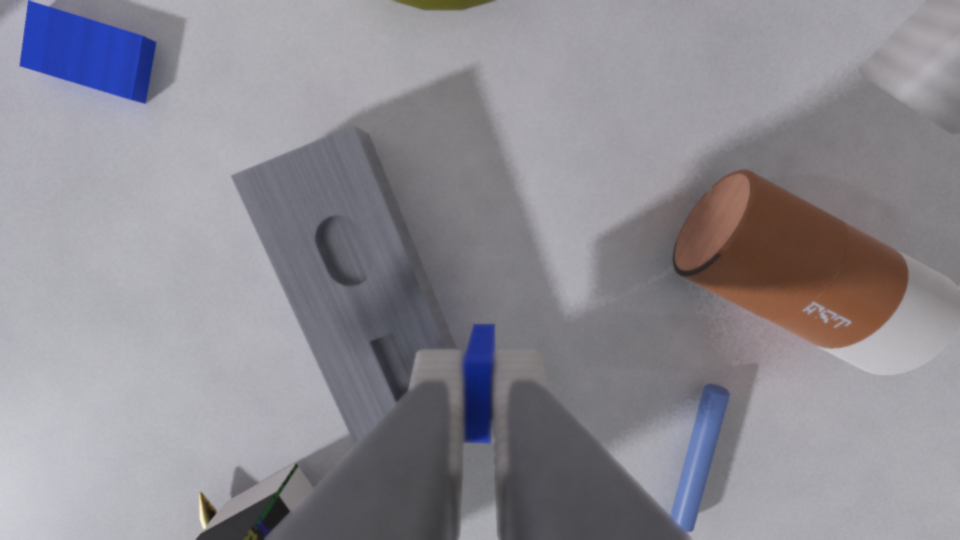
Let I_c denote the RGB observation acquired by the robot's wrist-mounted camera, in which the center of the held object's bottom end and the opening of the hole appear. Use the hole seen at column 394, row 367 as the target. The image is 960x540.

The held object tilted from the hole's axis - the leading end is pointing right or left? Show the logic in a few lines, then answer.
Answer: Leading end at (484, 355)
20 mm back along its center line: (478, 390)
If it were straight, that would be at (485, 391)
The difference has a component of 6.4 px left
At about 5.52 px/mm, that's 6.4 / 5.52 = 1.2 mm
Its rear end leans asin(1.2 / 20) = 3° that way, so its leading end points right
Final answer: right

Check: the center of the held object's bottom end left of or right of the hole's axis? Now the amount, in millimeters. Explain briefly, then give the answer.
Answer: Leading end at (484, 355), hole at (394, 367)
Gap along the axis ≈ 2.1 mm
Pushed straight in, it lands at (484, 352)
Its miss has a component of 83.4 px right
Scale that way ≈ 4.43 px/mm
Offset = 83.4 / 4.43 = 18.8 mm
Final answer: right, 18.8 mm

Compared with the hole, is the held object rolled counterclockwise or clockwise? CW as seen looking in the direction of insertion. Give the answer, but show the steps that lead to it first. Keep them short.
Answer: Across its leading end, its midline runs from (473, 355) to (494, 355)
Matched to the hole, that would run from (474, 358) to (494, 351)
So it's rolled about 21° clockwise
Final answer: clockwise

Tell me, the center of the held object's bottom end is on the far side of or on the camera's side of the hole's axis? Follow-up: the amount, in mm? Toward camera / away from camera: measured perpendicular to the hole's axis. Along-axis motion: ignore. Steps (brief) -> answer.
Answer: Leading end at (484, 355), hole at (394, 367)
Gap along the axis ≈ 2.1 mm
Pushed straight in, it lands at (484, 352)
Its miss has a component of 36.0 px towards the camera
Scale that way ≈ 4.23 px/mm
Offset = 36.0 / 4.23 = 8.5 mm
Final answer: camera's side, 8.5 mm

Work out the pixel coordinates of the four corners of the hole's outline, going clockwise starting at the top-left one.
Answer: (369, 341), (393, 332), (419, 393), (395, 402)

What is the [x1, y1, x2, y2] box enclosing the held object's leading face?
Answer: [473, 323, 495, 386]

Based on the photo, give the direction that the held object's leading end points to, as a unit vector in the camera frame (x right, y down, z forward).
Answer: [0.06, -0.16, 0.99]

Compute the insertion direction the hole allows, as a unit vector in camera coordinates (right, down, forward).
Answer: [0.00, -0.17, 0.99]

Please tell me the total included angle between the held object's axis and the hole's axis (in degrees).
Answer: 3°
